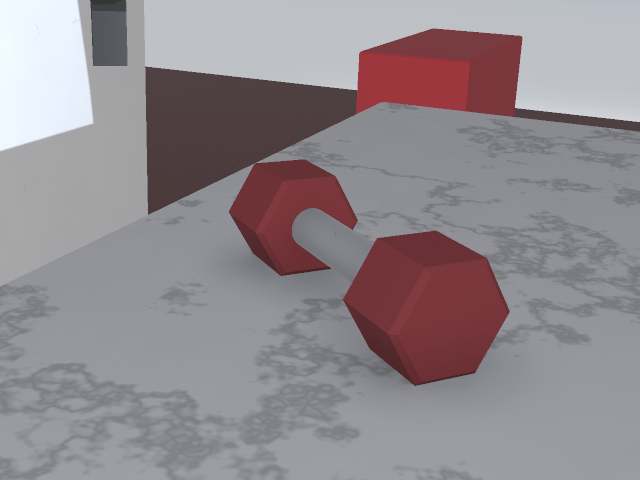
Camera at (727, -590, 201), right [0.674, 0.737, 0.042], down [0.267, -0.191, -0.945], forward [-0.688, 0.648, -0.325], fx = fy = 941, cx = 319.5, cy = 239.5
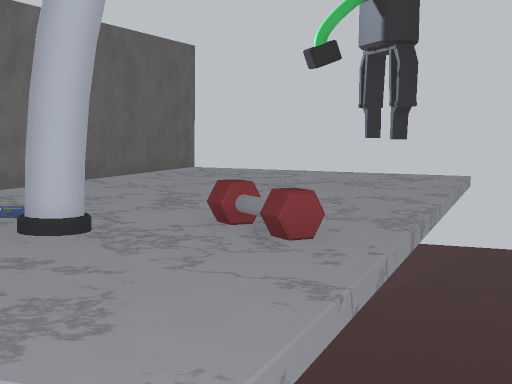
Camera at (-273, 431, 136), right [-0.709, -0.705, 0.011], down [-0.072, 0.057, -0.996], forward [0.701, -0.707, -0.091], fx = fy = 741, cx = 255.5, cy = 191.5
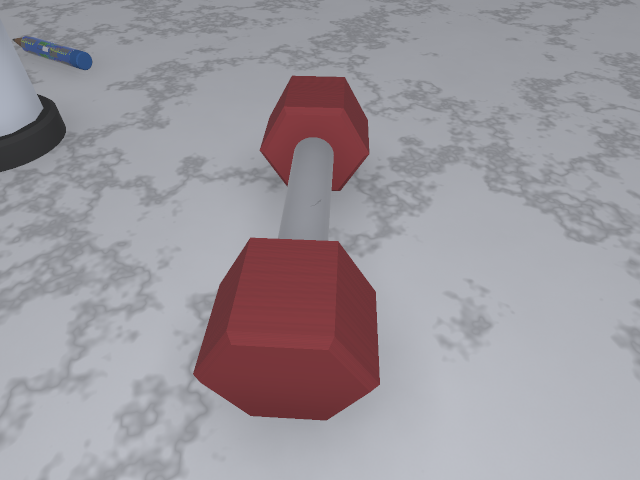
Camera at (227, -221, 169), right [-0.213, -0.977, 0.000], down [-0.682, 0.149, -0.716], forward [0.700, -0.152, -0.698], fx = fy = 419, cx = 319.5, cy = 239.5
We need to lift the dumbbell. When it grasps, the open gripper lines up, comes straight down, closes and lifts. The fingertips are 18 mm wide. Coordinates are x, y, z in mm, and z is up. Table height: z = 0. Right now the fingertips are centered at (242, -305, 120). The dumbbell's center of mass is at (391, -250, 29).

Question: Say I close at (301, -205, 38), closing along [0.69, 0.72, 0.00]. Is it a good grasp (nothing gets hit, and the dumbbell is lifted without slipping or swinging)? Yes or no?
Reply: No
